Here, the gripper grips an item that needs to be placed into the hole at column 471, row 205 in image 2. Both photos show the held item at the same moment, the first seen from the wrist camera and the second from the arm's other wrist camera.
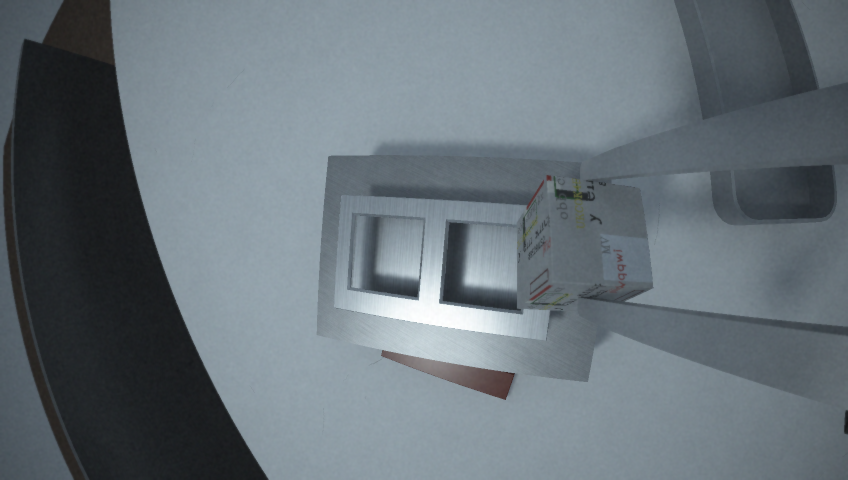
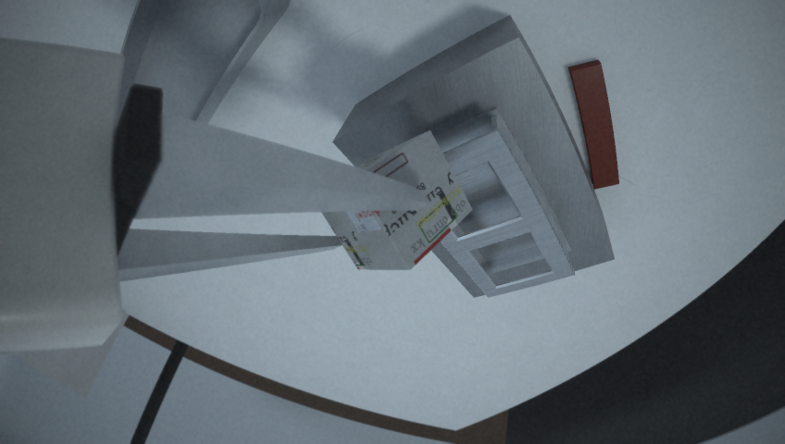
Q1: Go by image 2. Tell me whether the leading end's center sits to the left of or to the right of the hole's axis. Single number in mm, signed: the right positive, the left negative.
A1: -26.4
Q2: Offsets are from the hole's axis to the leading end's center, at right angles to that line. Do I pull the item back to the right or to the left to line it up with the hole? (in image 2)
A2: right
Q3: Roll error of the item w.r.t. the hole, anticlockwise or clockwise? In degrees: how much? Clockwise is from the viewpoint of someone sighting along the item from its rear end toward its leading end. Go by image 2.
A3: anticlockwise, 3.9 degrees
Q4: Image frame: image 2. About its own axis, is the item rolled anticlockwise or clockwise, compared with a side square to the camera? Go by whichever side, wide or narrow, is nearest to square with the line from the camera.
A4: clockwise
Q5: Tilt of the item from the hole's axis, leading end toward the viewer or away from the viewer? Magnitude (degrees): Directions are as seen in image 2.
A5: away, 0.8 degrees
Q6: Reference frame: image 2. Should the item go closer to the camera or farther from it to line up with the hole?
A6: Farther
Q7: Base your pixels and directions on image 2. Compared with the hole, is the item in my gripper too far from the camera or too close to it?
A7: It's too close to the camera.
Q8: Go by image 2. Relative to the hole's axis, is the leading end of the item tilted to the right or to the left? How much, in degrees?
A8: right, 29.5 degrees
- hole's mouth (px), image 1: [484, 266]
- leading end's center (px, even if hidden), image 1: [558, 267]
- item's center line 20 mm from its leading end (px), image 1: [575, 253]
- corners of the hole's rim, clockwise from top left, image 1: [448, 222], [528, 228], [520, 311], [441, 301]
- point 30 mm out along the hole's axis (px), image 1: [472, 270]
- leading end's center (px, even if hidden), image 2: [423, 179]
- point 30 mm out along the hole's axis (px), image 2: [468, 245]
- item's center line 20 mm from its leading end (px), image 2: [396, 200]
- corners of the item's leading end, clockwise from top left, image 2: [380, 154], [430, 131], [471, 208], [417, 218]
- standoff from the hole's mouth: 16.6 mm
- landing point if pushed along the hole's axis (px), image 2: [428, 159]
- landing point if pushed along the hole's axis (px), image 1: [558, 265]
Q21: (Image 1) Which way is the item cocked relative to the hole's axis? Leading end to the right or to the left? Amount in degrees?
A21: left, 19.8 degrees
